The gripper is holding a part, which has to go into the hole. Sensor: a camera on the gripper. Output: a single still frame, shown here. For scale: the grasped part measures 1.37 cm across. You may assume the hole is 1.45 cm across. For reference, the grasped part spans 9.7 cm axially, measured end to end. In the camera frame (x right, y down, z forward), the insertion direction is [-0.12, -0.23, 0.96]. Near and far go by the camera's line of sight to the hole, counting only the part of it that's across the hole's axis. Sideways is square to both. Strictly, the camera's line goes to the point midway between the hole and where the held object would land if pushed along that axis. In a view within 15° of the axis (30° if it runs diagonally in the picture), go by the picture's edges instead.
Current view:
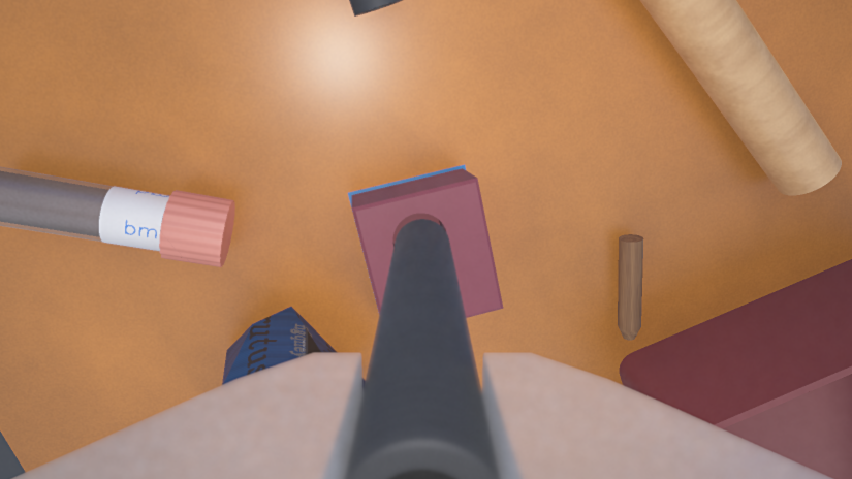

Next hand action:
Tilt the part's rear end 6° right and 4° away from the camera, pivoting on its leading end. Shift the part 0.07 cm away from the camera. Then push it straight in.
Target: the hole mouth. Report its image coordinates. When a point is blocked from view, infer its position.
(420, 240)
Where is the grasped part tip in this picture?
(422, 246)
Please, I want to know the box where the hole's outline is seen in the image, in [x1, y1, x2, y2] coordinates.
[393, 213, 447, 266]
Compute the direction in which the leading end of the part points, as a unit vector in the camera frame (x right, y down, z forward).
[0.00, -0.21, 0.98]
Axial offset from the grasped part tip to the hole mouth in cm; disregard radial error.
0.85 cm
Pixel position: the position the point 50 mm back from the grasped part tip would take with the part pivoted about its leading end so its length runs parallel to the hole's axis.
(459, 322)
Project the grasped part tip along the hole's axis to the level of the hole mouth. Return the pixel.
(418, 238)
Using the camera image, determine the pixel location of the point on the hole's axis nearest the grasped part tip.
(424, 248)
